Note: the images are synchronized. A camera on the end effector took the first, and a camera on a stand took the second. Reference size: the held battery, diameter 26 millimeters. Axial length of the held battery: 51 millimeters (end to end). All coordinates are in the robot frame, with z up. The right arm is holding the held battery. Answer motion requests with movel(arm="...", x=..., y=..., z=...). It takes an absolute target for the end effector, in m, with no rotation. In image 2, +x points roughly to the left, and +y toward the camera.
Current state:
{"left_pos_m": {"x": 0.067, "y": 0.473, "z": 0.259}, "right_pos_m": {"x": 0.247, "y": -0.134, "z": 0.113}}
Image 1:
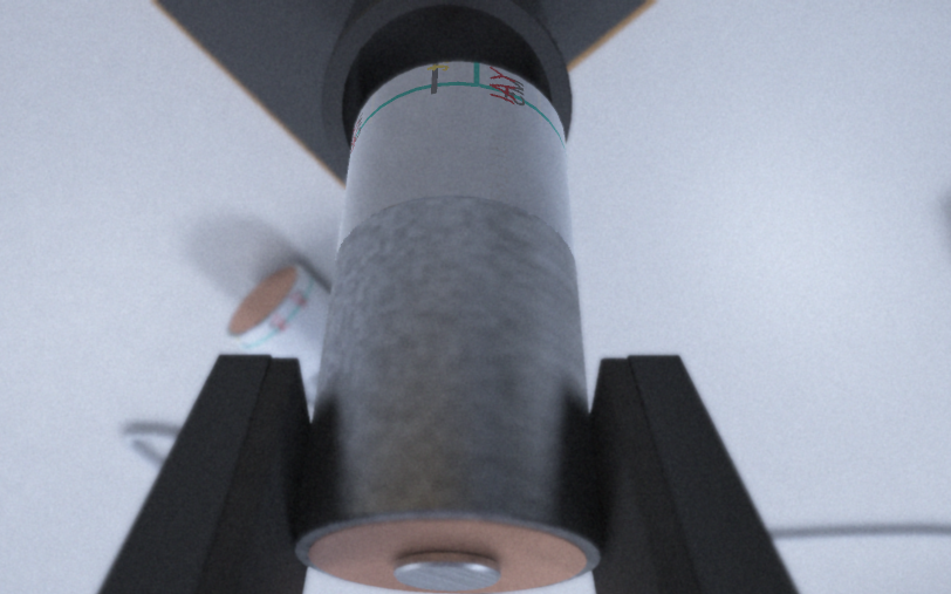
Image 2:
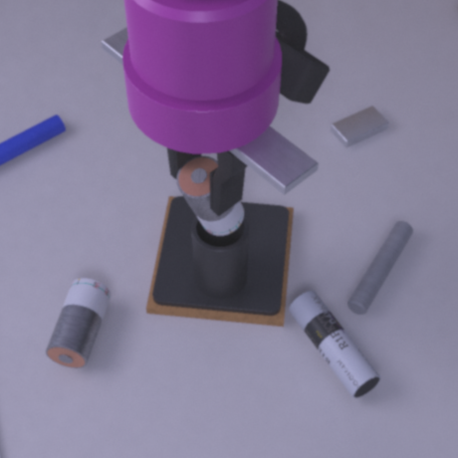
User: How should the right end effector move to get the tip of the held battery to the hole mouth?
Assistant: movel(arm="right", x=0.249, y=-0.134, z=0.100)
